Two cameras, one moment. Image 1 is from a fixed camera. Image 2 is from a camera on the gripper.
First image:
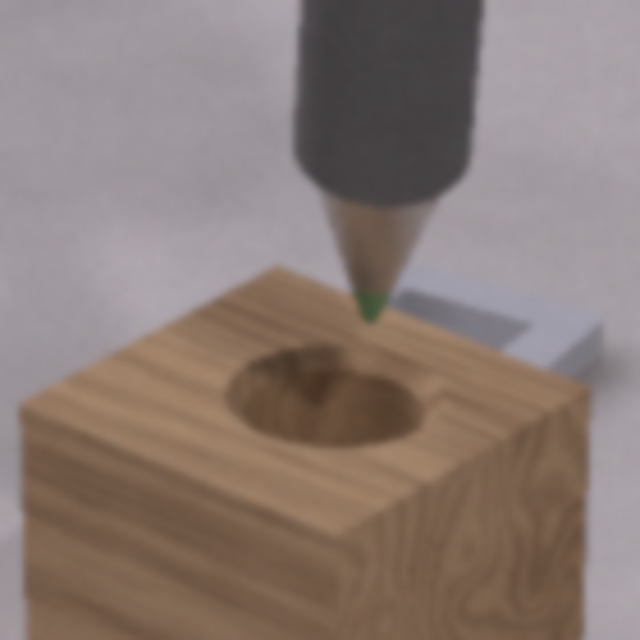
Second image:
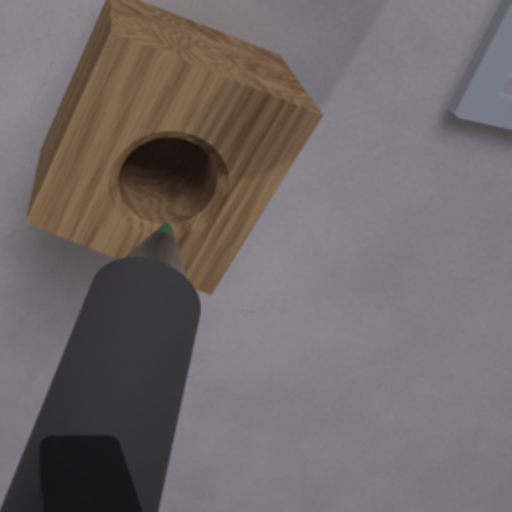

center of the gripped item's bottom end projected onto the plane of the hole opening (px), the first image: [369, 403]
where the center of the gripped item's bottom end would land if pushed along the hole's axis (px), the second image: [163, 203]

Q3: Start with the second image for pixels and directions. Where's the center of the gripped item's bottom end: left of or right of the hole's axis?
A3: left

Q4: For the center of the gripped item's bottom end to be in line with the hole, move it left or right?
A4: right
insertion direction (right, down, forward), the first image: [-0.02, 0.81, 0.59]

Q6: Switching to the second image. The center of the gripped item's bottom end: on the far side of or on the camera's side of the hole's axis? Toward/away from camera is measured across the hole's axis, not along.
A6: far side

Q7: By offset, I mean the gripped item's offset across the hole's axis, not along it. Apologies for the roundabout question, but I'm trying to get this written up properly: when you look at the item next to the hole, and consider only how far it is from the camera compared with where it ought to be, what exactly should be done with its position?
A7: Move it closer to the camera
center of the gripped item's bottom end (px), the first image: [370, 318]
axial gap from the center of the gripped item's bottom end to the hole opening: 10.0 mm
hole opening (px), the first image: [335, 395]

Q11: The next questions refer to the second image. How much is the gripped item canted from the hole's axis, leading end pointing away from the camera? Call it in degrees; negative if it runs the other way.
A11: -4

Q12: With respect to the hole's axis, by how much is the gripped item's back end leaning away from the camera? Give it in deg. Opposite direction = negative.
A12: 4
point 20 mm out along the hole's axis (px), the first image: [336, 224]

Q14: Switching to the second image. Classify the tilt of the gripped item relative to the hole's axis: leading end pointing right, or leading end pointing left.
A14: right

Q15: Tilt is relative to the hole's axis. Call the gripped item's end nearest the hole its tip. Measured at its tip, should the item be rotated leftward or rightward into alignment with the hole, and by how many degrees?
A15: Leftward, 14°
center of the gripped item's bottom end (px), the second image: [167, 226]
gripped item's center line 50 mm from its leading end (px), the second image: [107, 421]
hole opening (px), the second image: [167, 185]

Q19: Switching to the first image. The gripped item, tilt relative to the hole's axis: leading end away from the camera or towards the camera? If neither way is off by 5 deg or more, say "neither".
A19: away

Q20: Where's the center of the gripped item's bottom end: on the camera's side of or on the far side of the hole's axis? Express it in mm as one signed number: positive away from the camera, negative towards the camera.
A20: -1.7

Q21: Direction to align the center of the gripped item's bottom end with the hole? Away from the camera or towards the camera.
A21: away
